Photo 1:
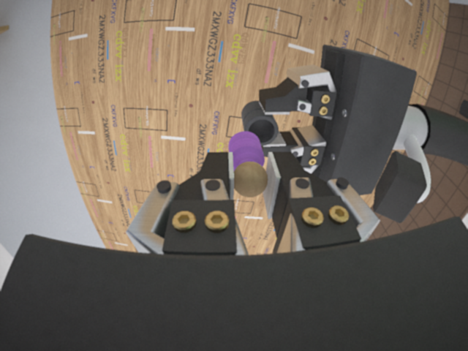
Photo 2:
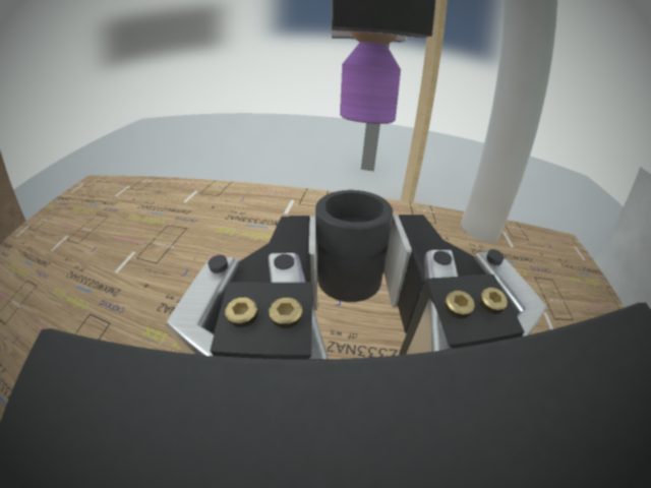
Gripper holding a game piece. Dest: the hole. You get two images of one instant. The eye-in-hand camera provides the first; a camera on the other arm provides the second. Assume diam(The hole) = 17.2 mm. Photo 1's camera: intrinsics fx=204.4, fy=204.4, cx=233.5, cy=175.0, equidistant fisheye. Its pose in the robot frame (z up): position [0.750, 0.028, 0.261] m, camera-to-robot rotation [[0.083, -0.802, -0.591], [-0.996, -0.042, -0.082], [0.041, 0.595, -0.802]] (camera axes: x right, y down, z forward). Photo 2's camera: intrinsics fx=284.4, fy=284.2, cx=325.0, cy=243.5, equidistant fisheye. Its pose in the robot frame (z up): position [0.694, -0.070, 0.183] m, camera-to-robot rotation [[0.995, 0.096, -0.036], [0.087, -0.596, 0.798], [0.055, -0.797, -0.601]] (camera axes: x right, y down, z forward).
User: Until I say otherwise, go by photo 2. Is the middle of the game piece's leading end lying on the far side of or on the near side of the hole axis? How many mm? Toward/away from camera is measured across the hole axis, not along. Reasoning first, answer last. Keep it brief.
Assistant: Photo 2: leading end at (367, 118), hole at (354, 206)
Photo 1: leading end at (244, 144), hole at (261, 131)
Let g be the gap along the axis, d the offset away from photo 2's camera, and s the offset to the right in photo 2
s ≈ 2.4 mm
In photo 2 it looks 26.5 mm out along the axis: 0.87 g + 0.49 d - 0.01 s = 26.5
In photo 1 it looks -10.9 mm across the axis (right is positive): -0.89 d + 0.46 s = -10.9
Solving: g = 22.9 mm, d = 13.5 mm
Answer: Far side, 13.5 mm
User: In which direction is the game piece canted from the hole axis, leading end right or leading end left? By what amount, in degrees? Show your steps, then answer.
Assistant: Leading end at (367, 118)
20 mm back along its center line: (372, 51)
If it were straight, that would be at (370, 51)
The difference has a component of 2.6 px right
At about 3.63 px/mm, that's 2.6 / 3.63 = 0.7 mm
Its tail end leans asin(0.7 / 20) = 2° that way, so its leading end points left
Answer: Left, 2°
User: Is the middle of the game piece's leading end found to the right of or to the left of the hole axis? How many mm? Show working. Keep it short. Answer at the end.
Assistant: Leading end at (367, 118), hole at (354, 206)
Gap along the axis ≈ 22.8 mm
Pushed straight in, it lands at (363, 186)
Its miss has a component of 7.9 px right
Scale that way ≈ 3.27 px/mm
Offset = 7.9 / 3.27 = 2.4 mm
Answer: Right, 2.4 mm
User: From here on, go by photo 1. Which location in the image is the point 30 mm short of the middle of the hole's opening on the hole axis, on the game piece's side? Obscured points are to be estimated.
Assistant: (270, 158)
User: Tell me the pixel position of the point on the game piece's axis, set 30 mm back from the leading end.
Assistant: (250, 181)
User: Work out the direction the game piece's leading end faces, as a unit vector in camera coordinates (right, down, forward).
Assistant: [-0.04, -0.61, 0.79]
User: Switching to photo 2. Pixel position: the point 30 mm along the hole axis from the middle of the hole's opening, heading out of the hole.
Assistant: (359, 100)
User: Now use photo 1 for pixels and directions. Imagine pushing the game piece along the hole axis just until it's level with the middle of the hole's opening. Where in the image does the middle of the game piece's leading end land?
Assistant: (241, 125)
